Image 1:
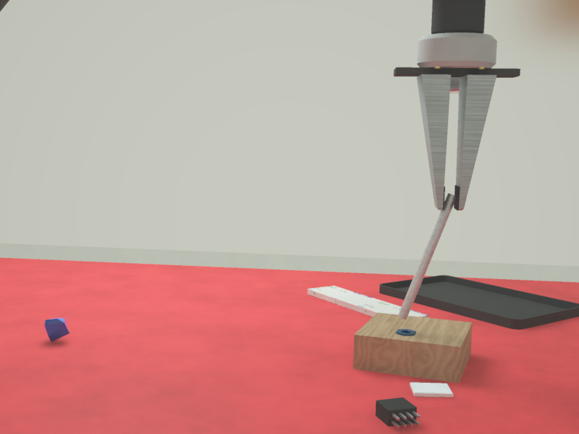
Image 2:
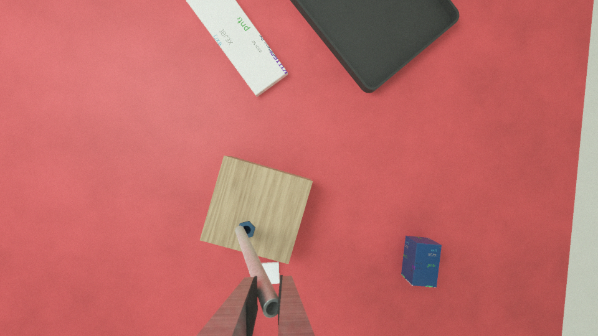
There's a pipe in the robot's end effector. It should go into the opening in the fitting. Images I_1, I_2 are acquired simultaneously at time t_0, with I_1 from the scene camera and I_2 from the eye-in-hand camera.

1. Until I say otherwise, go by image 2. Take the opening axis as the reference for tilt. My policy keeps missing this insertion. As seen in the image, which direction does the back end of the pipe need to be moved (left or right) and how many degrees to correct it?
Left, 19.8 degrees
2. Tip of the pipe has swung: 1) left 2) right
1
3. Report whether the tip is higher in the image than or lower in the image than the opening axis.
Higher
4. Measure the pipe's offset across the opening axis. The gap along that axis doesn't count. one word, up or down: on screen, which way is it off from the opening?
up
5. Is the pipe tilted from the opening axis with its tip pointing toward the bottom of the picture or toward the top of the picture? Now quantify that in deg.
Down, 0.8°
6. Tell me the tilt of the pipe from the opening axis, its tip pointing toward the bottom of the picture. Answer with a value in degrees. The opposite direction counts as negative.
0.8
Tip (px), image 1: (402, 317)
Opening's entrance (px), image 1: (406, 331)
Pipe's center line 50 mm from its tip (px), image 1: (424, 263)
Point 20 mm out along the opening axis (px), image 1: (406, 308)
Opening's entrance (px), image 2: (246, 230)
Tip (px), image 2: (239, 230)
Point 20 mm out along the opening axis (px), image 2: (241, 237)
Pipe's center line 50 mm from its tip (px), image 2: (248, 250)
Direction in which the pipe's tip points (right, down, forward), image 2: [-0.38, -0.01, 0.93]
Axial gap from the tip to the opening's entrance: 11.1 mm
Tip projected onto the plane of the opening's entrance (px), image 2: (242, 226)
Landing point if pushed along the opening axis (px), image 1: (401, 330)
